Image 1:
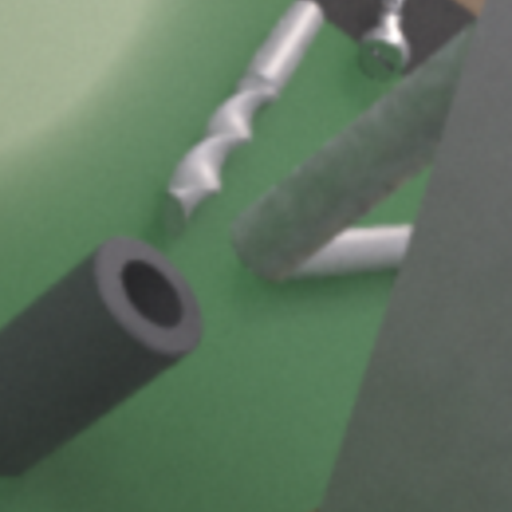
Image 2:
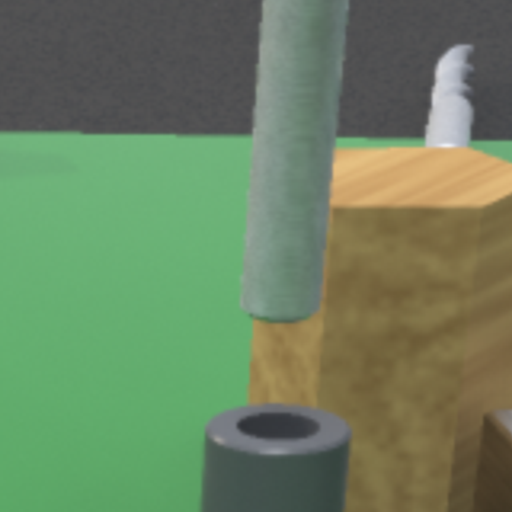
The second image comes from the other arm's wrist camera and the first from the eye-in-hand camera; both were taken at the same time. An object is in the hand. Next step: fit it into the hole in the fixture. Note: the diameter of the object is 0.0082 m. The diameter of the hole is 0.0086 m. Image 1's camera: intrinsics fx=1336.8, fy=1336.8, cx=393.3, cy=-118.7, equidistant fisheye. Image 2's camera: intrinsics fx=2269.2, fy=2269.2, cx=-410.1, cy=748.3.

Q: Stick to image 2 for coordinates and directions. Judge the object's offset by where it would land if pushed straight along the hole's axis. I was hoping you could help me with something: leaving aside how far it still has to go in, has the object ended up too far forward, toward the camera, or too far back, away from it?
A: back
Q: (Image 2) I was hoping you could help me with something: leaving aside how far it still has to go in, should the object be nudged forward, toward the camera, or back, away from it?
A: forward
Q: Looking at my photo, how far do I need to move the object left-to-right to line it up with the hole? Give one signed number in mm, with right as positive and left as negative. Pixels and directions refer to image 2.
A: +1 mm
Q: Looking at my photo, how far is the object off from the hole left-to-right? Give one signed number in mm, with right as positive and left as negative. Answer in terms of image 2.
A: -1 mm
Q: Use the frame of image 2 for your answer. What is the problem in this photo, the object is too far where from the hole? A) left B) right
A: A
